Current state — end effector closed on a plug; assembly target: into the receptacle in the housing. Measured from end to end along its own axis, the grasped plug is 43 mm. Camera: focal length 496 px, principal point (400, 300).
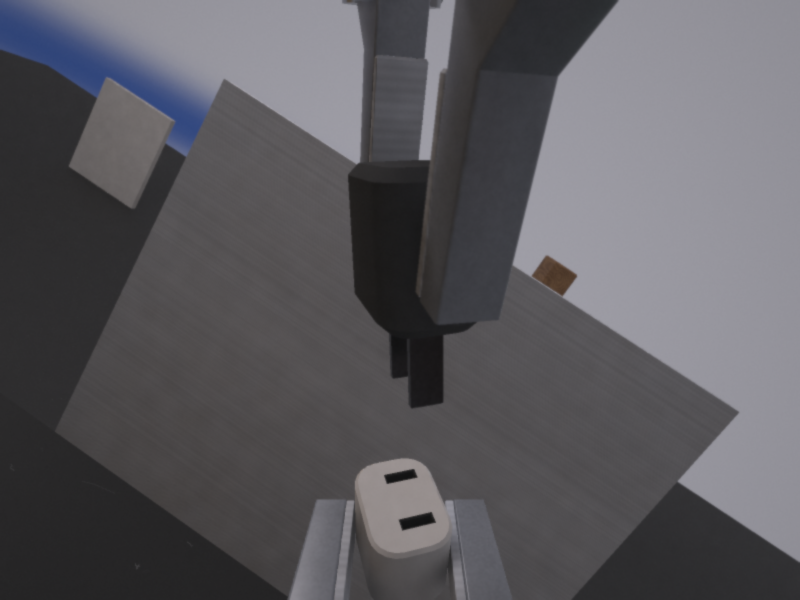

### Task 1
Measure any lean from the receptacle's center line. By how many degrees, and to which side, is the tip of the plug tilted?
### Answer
4° to the right

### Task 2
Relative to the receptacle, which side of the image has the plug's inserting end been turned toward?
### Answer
Right

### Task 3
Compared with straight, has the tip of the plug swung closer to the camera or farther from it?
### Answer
closer

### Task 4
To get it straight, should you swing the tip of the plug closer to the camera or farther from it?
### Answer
farther
